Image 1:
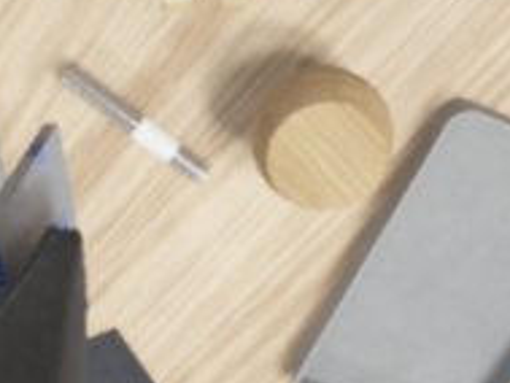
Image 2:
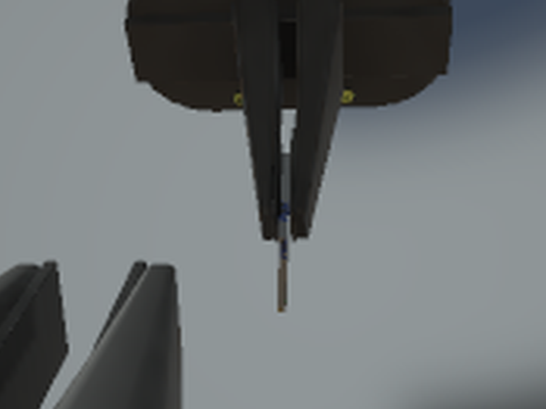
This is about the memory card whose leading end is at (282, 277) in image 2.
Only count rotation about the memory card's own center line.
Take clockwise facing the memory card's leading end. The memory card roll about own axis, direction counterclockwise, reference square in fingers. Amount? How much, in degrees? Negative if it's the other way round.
-5
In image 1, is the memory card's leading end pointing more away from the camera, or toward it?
away
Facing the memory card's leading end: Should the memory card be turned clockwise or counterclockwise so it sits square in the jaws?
counterclockwise
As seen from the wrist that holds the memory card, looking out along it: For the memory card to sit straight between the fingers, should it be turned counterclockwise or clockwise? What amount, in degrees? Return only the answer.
5 degrees clockwise
